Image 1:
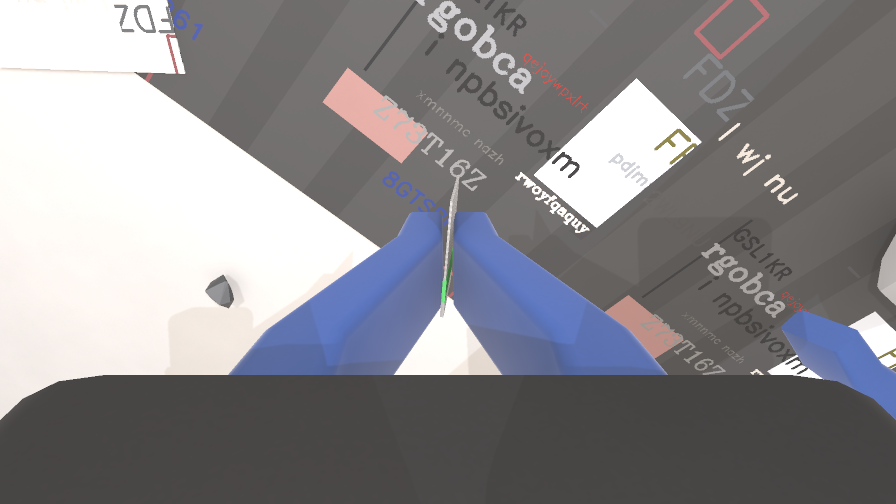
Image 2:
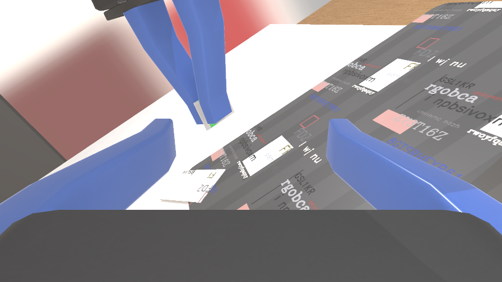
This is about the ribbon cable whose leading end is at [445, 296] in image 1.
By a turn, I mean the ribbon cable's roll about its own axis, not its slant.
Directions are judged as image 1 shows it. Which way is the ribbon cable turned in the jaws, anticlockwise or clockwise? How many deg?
Clockwise, 5 degrees
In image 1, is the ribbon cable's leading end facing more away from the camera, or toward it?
Away
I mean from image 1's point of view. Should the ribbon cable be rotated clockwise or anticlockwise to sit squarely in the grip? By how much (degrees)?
Anticlockwise, 5 degrees
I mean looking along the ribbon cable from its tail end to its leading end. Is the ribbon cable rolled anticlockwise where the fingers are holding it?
No
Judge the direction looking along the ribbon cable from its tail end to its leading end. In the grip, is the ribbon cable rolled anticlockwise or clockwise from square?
Clockwise
